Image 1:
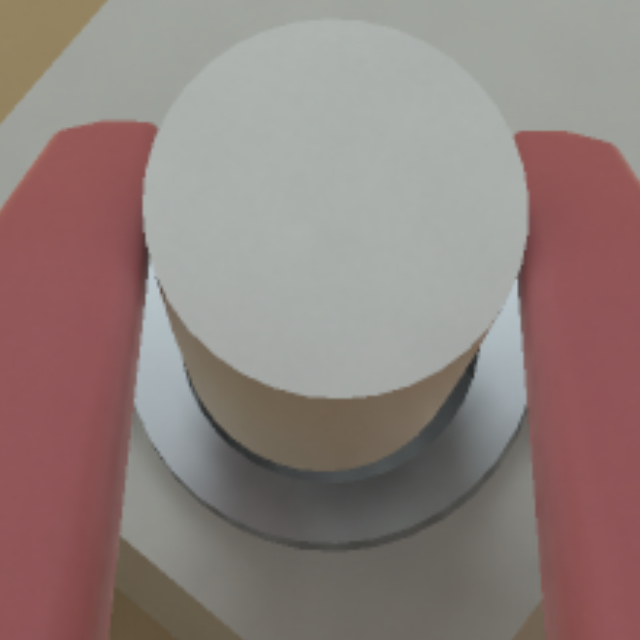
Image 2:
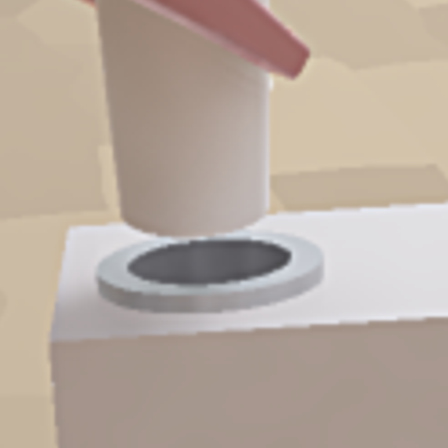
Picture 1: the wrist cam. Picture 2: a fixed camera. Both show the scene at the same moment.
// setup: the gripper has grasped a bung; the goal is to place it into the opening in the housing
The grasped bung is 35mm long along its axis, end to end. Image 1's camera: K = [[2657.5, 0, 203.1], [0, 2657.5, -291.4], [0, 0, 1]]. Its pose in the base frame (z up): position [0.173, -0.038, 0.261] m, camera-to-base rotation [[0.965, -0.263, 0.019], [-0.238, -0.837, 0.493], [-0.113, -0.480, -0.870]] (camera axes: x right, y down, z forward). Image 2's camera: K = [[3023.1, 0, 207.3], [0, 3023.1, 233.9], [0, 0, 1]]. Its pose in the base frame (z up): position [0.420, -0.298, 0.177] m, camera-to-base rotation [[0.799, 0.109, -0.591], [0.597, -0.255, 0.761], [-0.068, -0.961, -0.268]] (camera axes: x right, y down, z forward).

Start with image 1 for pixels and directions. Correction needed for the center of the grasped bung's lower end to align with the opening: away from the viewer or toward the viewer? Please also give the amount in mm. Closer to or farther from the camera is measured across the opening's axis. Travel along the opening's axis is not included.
2 mm away
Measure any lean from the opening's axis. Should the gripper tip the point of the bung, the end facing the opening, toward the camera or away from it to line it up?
Toward the camera
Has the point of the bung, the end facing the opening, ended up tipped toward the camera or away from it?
Away from it
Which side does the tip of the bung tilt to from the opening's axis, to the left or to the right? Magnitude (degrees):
4.7° left
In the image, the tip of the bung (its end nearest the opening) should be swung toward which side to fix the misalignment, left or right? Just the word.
right
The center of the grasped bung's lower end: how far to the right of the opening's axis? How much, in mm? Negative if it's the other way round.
-1
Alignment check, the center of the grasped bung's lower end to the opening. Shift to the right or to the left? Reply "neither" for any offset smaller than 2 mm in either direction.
neither
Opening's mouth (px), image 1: [329, 330]
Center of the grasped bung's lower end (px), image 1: [321, 327]
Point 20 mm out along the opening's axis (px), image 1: [308, 251]
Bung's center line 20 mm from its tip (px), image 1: [328, 261]
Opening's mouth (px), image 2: [209, 261]
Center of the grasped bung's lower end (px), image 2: [194, 209]
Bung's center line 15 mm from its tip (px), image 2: [188, 107]
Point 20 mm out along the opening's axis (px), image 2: [200, 121]
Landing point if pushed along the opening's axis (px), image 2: [198, 264]
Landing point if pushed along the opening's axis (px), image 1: [329, 356]
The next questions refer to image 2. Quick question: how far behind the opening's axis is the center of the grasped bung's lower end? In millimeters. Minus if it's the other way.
-1
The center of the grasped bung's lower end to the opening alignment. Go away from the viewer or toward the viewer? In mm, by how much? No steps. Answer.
1 mm away
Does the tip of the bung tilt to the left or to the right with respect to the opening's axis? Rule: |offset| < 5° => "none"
none
